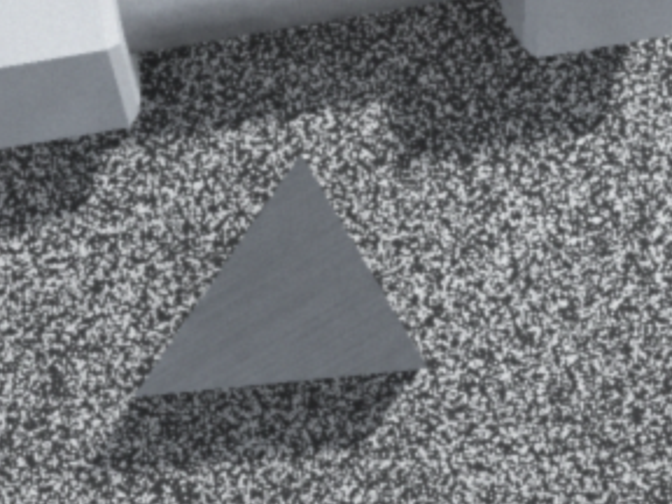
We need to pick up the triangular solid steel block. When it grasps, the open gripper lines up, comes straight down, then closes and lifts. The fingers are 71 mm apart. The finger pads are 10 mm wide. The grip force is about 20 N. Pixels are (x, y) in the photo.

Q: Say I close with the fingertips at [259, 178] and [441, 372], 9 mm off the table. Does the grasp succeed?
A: Yes
